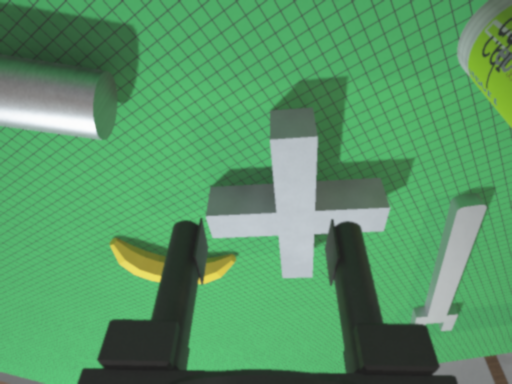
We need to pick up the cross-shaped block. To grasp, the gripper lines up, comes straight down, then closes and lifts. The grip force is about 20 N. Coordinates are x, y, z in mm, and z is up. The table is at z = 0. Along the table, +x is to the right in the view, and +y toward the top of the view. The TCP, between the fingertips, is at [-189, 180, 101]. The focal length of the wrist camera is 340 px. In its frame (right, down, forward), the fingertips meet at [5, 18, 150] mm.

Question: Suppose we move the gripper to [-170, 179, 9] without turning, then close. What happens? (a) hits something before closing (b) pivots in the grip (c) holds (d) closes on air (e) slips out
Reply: c

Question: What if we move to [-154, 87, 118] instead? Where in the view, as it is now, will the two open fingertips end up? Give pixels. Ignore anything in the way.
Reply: [276, 346] and [365, 348]

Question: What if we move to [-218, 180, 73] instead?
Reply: [154, 186] and [261, 186]

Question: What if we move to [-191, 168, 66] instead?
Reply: [212, 192] and [312, 192]

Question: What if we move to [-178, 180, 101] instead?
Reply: [228, 233] and [351, 234]
